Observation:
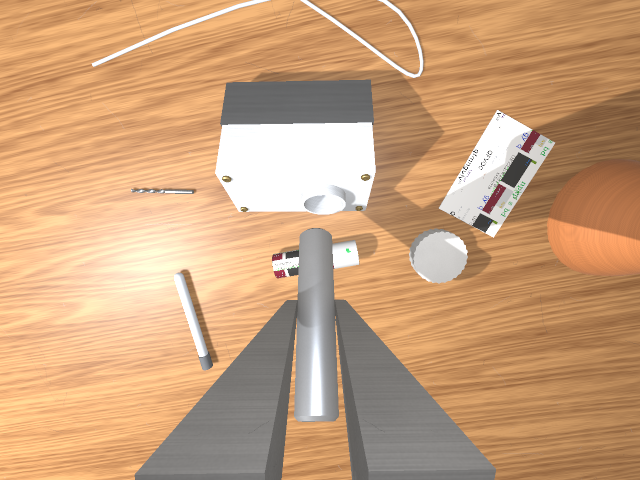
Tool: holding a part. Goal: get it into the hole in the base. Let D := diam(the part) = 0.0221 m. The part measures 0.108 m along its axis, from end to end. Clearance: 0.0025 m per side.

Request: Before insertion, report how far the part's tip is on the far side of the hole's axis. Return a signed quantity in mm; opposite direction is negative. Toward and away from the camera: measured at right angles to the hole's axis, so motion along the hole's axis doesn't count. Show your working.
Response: Tip at [315, 235], hole at [323, 204]
Gap along the axis ≈ 20.6 mm
Pushed straight in, it lands at [315, 208]
Its miss has a component of 3.3 px further from the camera
Scale that way ≈ 0.66 px/mm
Offset = 3.3 / 0.66 = 5.0 mm
Final answer: 5.0
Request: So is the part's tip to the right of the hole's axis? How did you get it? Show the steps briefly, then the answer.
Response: Tip at [315, 235], hole at [323, 204]
Gap along the axis ≈ 20.6 mm
Pushed straight in, it lands at [315, 208]
Its miss has a component of 7.6 px to the left
Scale that way ≈ 1.43 px/mm
Offset = 7.6 / 1.43 = 5.3 mm
Final answer: No
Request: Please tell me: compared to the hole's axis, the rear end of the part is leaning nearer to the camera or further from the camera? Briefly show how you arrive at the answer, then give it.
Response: If it were straight, the part would be seen about 68° from end-on
It's seen about 57° from end-on
Its rear end leans 68 - 57 = 11° nearer to the camera, so its tip points further from the camera
Final answer: Nearer
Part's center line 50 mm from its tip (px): [316, 306]
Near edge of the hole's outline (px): [323, 195]
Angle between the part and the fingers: 44°
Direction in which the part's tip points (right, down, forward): [-0.01, -0.85, 0.53]
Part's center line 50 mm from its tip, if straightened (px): [315, 310]
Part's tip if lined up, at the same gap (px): [323, 232]
